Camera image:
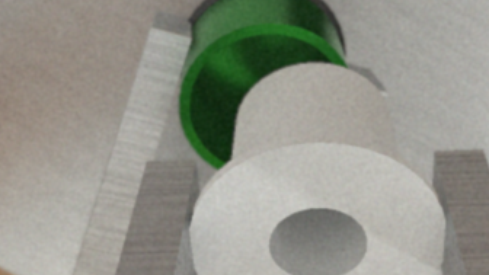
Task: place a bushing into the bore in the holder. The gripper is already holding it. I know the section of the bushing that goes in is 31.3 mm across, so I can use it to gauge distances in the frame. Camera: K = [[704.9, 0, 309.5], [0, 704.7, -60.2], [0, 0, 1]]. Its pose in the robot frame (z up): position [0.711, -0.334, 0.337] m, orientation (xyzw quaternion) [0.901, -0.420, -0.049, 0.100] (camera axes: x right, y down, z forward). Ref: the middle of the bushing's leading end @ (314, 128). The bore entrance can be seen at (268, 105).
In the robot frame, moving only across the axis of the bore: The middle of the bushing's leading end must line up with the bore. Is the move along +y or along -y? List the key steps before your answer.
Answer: Move right ≈ -8.4 mm, along [0.74, -0.66, -0.10]
Move farther from the camera ≈ -5.2 mm, along [-0.67, -0.74, -0.08]
y: -8.4 × -0.66 + -5.2 × -0.74 = 9.4 mm
Answer: +y
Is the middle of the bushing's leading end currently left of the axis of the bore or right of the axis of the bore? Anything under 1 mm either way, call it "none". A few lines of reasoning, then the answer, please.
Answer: Leading end at (314, 128), bore at (268, 105)
Gap along the axis ≈ 3.1 mm
Pushed straight in, it lands at (312, 120)
Its miss has a component of 41.5 px right
Scale that way ≈ 4.92 px/mm
Offset = 41.5 / 4.92 = 8.4 mm
Answer: right
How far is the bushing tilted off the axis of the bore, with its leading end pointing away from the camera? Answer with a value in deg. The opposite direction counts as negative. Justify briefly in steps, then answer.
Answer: If it were straight, the bushing would be seen about 32° from end-on
It's seen about 39° from end-on
Its back end leans 39 - 32 = 7° farther from the camera, so its leading end points closer to the camera
Answer: -7
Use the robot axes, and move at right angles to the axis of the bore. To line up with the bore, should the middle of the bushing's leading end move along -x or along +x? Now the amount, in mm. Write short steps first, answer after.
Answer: Move right ≈ -8.4 mm, along [0.74, -0.66, -0.10]
Move farther from the camera ≈ -5.2 mm, along [-0.67, -0.74, -0.08]
x: -8.4 × 0.74 + -5.2 × -0.67 = -2.7 mm
Answer: 2.7 mm -x
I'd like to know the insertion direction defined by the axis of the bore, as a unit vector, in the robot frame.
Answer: [-0.02, 0.13, -0.99]
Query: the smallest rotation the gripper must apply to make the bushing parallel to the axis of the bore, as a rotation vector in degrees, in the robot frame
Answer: [-1, 9, 1]
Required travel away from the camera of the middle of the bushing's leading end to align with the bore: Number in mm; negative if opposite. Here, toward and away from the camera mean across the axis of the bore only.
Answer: -5.2
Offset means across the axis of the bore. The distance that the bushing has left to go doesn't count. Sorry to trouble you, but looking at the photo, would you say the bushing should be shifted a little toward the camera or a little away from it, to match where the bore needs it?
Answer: toward
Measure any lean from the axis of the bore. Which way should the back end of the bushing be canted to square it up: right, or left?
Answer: It should be canted right.
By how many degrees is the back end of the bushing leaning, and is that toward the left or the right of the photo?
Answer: 6°, toward the left.
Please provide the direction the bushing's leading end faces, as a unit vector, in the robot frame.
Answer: [0.14, 0.14, -0.98]
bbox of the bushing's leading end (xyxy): [236, 63, 391, 187]
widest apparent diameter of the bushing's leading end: 155 px
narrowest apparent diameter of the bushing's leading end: 124 px
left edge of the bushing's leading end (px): (237, 136)
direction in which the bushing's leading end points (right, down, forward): [-0.02, -0.41, 0.91]
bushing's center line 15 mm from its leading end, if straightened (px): (323, 173)
